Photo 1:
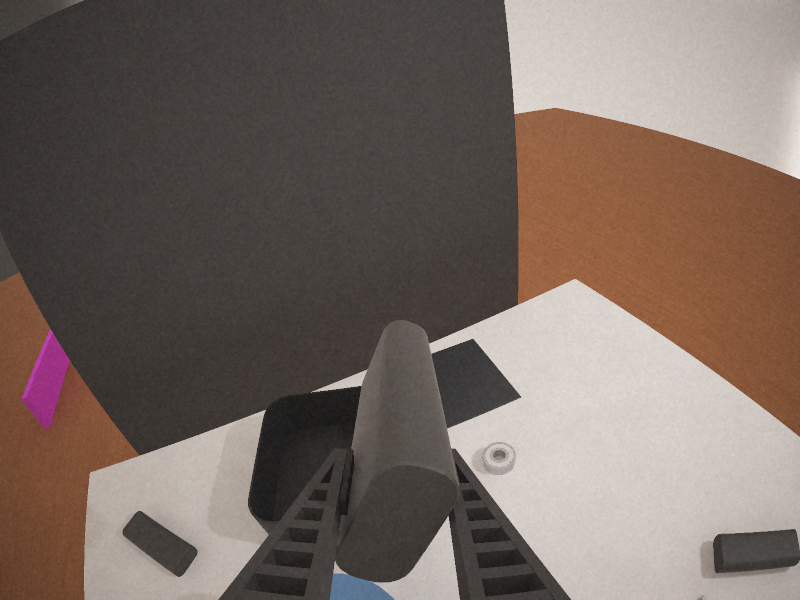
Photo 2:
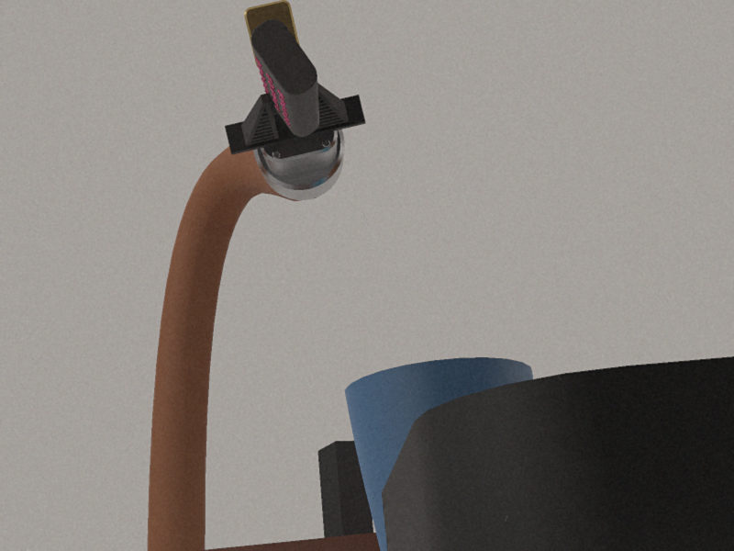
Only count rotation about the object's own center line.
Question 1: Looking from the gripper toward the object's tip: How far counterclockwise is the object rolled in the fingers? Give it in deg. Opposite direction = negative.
-22

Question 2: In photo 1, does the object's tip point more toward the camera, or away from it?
away

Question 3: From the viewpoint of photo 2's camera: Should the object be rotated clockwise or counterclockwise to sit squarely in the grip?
clockwise

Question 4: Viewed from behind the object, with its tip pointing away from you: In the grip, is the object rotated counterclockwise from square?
no

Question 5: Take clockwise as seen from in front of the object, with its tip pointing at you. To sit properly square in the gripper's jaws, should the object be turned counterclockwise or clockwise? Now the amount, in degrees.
clockwise, 22°
